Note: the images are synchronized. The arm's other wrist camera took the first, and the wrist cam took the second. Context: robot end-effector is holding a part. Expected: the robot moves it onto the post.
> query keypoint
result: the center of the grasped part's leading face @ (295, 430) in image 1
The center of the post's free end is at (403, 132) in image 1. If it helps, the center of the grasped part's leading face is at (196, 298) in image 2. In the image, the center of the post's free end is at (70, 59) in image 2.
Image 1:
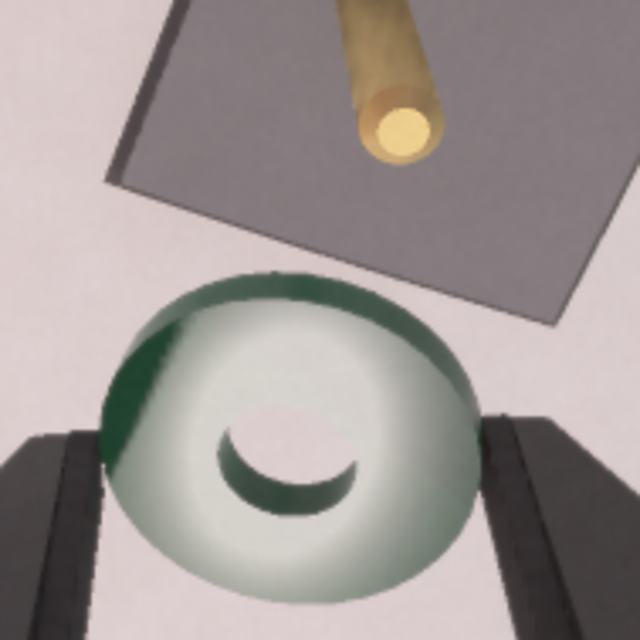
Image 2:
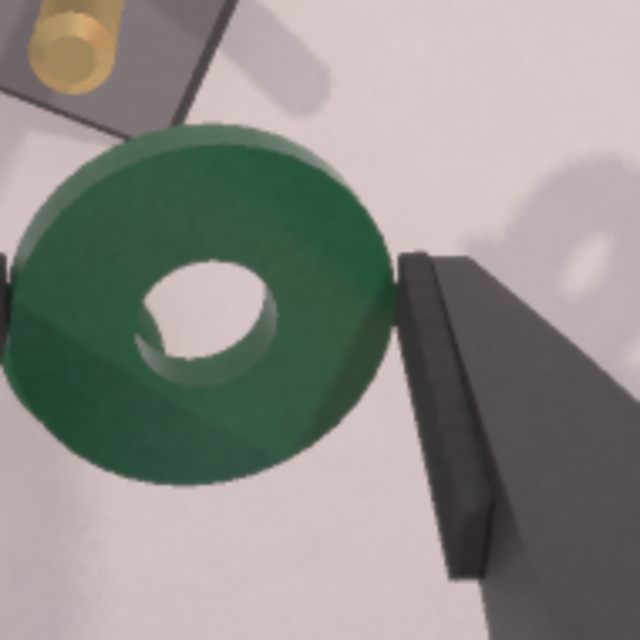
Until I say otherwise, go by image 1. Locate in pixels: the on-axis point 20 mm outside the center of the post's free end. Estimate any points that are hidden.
(423, 213)
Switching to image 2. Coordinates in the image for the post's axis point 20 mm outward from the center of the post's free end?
(55, 127)
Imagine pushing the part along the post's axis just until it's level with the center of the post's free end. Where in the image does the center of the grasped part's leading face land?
(196, 56)
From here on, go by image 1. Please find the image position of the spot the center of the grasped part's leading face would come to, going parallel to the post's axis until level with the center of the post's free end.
(278, 140)
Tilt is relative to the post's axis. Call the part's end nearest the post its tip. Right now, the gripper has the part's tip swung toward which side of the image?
Right
